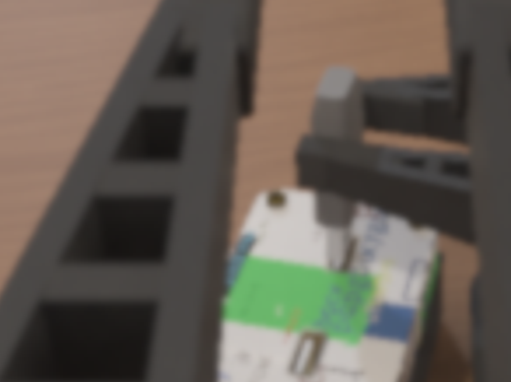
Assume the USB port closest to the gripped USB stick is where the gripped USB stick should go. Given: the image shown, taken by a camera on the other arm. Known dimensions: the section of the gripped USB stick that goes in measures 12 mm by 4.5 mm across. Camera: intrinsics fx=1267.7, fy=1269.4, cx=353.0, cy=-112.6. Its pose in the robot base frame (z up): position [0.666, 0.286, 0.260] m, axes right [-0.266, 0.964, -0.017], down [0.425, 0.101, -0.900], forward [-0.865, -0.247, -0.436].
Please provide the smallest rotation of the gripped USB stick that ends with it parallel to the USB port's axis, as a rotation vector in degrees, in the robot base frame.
[0, 0, 0]

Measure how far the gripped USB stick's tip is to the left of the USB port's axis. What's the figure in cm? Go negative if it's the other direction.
0.07

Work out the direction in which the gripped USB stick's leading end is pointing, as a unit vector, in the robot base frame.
[0.00, 0.00, -1.00]

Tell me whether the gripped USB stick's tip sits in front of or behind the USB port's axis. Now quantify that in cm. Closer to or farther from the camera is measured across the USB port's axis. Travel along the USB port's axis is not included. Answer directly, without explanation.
0.01 cm in front

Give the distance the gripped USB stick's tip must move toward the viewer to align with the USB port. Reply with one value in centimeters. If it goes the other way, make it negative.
-0.01

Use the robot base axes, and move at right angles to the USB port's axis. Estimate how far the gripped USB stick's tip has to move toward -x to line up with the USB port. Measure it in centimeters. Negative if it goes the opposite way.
0.03

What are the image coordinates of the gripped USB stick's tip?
[340, 244]

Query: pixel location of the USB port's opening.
[343, 252]

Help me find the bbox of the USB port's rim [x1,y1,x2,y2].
[327, 234, 359, 271]

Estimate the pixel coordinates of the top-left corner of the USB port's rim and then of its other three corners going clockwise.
[339, 234], [359, 237], [347, 271], [327, 268]

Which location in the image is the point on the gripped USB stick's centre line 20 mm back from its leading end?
[338, 181]

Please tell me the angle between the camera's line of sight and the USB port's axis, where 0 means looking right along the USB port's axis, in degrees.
48

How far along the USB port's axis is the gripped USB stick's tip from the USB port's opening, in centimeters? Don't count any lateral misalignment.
0.26 cm

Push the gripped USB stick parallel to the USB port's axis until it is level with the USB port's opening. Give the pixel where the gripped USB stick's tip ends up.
[340, 252]

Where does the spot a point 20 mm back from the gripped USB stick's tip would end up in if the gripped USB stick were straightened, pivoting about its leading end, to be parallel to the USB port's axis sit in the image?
[338, 181]
